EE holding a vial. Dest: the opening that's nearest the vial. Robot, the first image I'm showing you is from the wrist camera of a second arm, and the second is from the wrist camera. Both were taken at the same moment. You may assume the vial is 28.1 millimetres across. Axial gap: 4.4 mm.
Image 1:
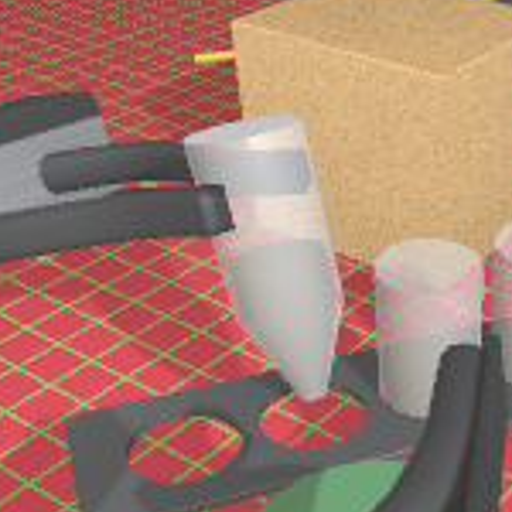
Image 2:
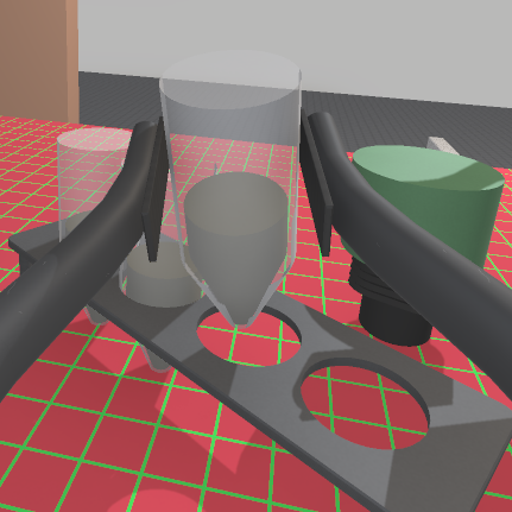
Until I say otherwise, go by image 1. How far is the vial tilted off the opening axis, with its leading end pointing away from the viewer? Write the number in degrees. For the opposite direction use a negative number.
-15
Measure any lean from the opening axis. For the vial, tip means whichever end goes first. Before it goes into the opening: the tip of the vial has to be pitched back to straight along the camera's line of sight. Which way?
Away from the lens
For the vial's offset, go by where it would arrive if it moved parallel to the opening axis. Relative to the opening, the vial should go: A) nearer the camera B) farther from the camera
A
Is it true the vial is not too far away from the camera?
No
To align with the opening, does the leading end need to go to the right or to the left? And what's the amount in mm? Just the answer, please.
Left, 0.8 mm
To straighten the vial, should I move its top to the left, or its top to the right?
Top to the right
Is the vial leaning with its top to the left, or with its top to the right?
Top to the left
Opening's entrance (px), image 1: [312, 413]
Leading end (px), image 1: [313, 394]
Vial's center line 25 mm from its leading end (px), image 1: [290, 308]
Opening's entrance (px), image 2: [248, 330]
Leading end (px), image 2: [240, 318]
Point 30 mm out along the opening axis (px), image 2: [258, 231]
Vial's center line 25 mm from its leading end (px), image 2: [237, 249]
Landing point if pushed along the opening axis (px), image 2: [239, 332]
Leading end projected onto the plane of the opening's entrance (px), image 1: [314, 407]
